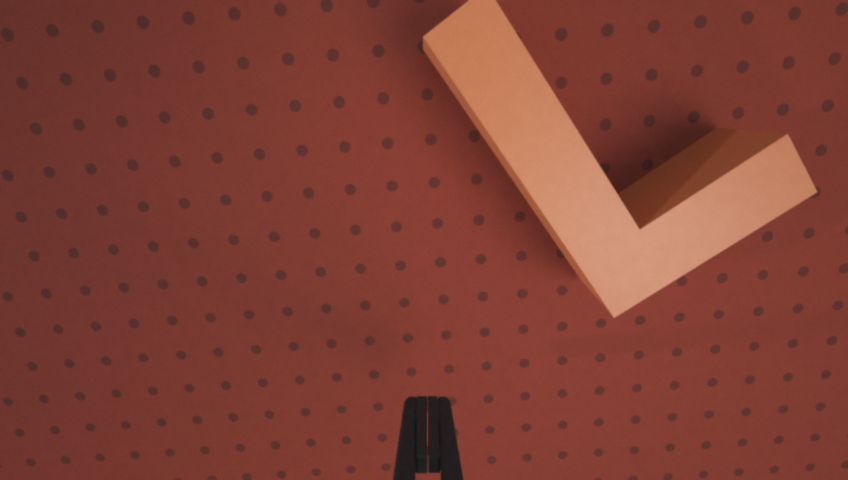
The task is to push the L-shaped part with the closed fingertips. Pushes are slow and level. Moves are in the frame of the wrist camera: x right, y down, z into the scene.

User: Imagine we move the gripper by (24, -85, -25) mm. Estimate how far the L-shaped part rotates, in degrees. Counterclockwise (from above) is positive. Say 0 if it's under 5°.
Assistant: -32
